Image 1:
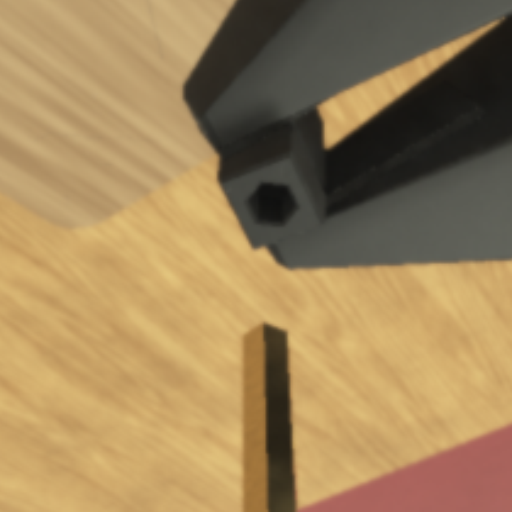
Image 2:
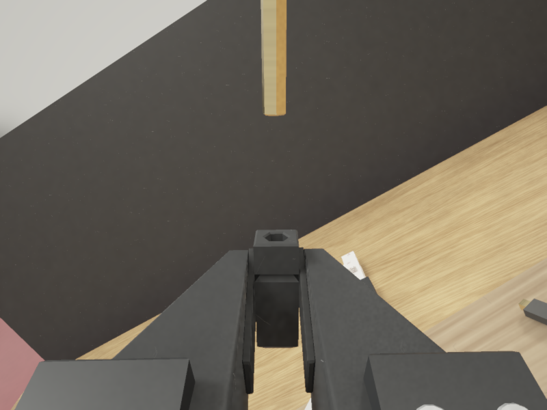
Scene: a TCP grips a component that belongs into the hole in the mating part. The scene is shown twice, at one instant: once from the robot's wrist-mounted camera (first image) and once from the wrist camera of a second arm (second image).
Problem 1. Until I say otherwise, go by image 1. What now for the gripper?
Tilt the component's back end 2° left, pivoting on its tip. Roll it 18° counterclockwise, as seen from its back end. Then push it straight in.
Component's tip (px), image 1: (266, 342)
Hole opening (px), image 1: (271, 204)
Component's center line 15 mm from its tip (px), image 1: (268, 453)
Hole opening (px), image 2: (276, 236)
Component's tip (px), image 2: (273, 114)
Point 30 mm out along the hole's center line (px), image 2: (274, 71)
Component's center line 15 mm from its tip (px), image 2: (273, 19)
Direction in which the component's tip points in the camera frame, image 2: [0.00, 0.94, 0.35]
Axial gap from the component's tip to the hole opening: 22.9 mm
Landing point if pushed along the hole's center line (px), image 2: (275, 236)
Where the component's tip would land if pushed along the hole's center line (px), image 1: (272, 205)
